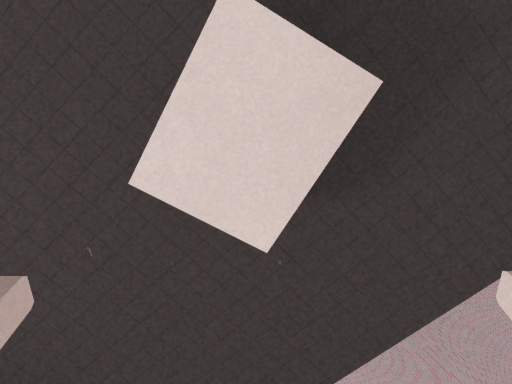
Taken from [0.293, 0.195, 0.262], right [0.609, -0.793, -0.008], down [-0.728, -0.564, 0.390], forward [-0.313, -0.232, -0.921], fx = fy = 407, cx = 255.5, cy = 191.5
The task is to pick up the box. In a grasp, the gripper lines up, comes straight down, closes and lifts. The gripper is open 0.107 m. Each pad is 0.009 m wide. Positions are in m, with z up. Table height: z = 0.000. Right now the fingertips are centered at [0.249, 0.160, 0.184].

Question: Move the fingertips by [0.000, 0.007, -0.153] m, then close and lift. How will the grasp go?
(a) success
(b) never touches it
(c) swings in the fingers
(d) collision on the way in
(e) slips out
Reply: a

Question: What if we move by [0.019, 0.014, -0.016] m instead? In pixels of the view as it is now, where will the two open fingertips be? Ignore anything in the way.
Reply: [46, 169] and [488, 163]

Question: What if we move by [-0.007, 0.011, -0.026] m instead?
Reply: [32, 229] and [405, 224]
